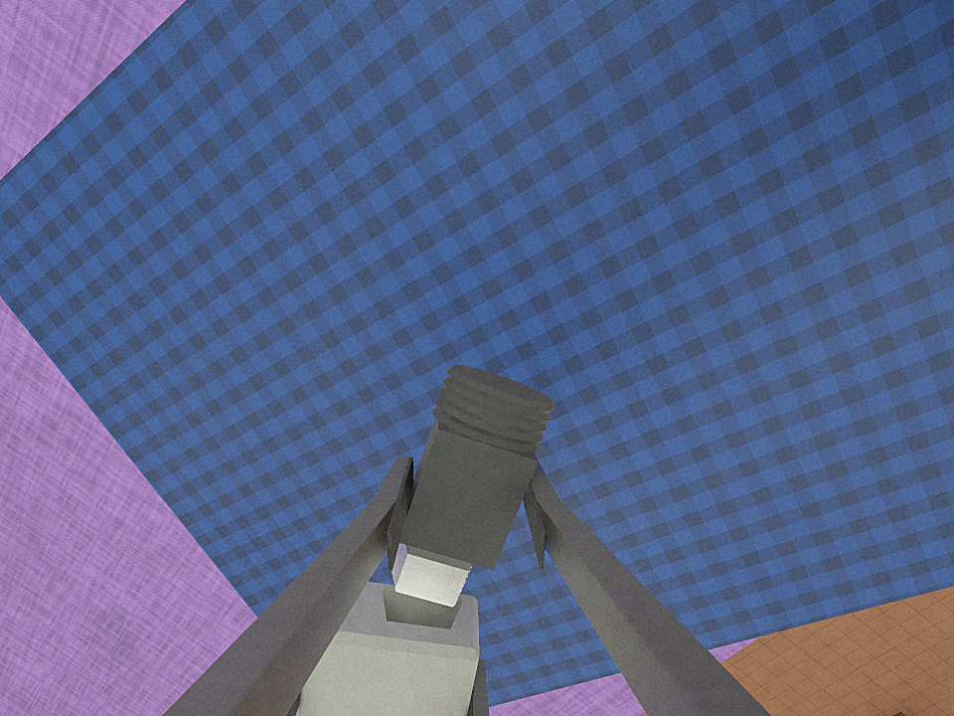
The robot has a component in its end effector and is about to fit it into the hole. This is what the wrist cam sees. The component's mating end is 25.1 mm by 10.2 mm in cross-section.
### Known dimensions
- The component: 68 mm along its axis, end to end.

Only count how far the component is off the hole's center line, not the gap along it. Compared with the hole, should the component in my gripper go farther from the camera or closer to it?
It should go farther from the camera.
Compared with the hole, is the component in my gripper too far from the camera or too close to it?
It's too close to the camera.
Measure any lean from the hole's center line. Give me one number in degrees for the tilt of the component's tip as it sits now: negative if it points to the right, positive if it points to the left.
+10°
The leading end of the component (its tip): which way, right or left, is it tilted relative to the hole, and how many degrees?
Left, 10°
